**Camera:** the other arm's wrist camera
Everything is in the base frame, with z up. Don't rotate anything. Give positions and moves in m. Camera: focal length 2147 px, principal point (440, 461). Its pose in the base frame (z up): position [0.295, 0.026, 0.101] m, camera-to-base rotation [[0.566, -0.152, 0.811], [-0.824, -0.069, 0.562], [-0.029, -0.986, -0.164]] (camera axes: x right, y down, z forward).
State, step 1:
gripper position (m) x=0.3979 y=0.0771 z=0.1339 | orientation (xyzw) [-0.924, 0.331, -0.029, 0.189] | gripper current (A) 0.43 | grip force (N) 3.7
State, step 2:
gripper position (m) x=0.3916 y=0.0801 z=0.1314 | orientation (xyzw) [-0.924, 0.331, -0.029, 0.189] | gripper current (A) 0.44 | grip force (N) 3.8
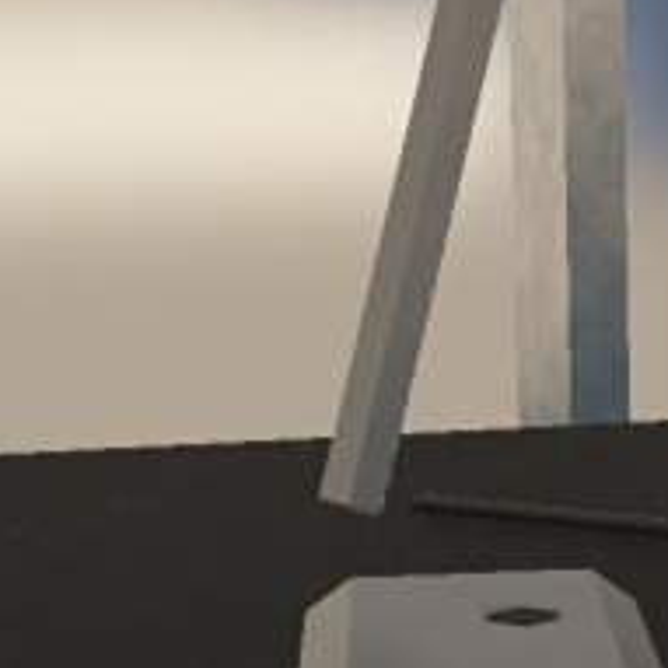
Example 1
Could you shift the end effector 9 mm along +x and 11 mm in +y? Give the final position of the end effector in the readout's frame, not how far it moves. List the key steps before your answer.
Now at x=0.3916 y=0.0801 z=0.1314
Move by x=0.0090 y=0.0110 z=0.0000
x: 0.3916 + 0.0090 = 0.4006
y: 0.0801 + 0.0110 = 0.0911
z: 0.1314 + 0.0000 = 0.1314
=> x=0.4006 y=0.0911 z=0.1314

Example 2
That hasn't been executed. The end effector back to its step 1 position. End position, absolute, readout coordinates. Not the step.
x=0.3979 y=0.0771 z=0.1339

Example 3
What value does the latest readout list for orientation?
[-0.924, 0.331, -0.029, 0.189]

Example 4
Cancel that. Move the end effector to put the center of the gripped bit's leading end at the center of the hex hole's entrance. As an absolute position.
x=0.3934 y=0.0715 z=0.1269
